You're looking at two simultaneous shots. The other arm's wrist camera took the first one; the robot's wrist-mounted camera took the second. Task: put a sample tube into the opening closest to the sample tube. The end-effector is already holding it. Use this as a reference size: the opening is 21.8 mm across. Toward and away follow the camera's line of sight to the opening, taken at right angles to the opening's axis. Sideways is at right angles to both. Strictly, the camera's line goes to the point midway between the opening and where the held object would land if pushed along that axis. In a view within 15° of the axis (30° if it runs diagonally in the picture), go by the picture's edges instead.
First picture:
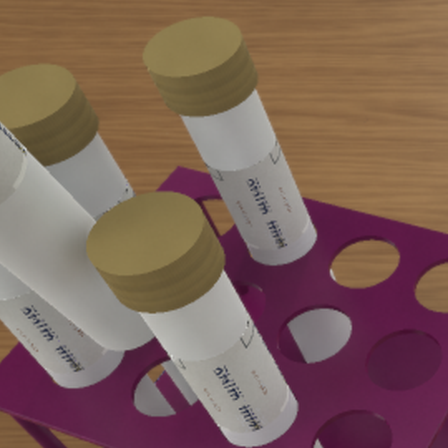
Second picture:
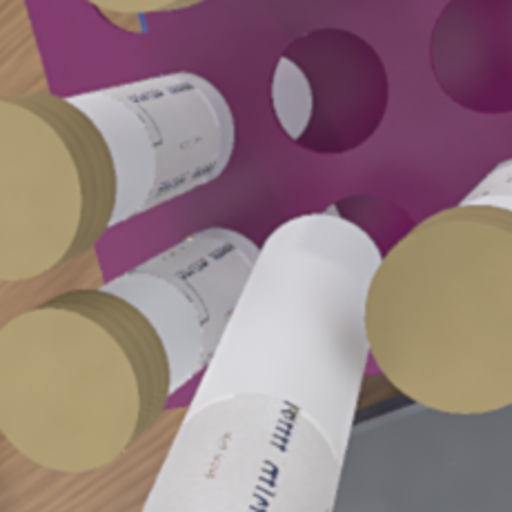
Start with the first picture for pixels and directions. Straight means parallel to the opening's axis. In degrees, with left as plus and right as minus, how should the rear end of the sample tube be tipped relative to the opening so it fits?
-8°
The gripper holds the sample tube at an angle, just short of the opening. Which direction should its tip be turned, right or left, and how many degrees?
Left, 8 degrees
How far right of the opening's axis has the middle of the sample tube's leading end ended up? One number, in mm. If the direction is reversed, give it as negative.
2.0
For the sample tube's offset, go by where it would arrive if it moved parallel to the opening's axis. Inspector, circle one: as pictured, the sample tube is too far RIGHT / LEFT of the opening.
Right
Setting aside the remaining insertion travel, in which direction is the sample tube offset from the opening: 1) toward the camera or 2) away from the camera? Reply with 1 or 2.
2
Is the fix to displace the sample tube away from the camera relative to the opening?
No
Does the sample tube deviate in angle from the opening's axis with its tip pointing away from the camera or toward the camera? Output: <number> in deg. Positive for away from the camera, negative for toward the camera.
10
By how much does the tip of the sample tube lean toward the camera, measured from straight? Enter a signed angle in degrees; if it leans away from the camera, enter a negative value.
-10°
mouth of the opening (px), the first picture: [170, 384]
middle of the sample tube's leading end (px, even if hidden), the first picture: [130, 316]
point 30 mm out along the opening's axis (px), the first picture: [120, 316]
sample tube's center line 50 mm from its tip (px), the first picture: [13, 207]
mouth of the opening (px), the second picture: [365, 253]
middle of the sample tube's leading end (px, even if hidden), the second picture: [320, 272]
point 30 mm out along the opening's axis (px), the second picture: [322, 291]
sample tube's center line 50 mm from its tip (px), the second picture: [271, 418]
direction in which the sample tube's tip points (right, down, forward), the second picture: [0.22, -0.50, 0.84]
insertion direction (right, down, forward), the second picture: [0.36, -0.33, 0.87]
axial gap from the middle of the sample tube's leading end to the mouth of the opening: 26.9 mm
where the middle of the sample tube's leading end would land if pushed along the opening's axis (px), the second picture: [359, 241]
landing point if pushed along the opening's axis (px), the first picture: [173, 377]
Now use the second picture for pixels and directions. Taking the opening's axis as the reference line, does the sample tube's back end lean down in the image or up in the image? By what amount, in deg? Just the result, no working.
down, 10 deg
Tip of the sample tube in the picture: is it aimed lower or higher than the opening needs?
higher
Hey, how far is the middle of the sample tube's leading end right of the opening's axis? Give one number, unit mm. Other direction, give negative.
-1.2
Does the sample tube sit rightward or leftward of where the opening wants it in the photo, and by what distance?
Leftward, 1.2 mm
